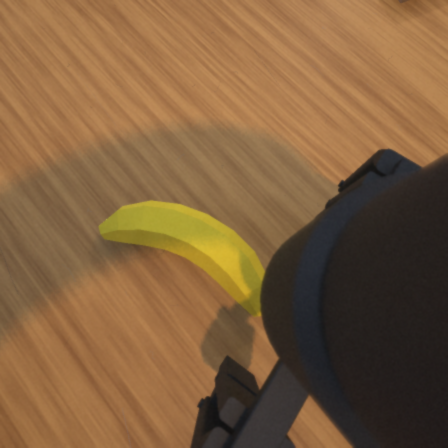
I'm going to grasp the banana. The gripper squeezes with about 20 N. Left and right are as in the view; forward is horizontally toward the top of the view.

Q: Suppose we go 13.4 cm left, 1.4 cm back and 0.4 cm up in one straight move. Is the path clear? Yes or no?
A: No
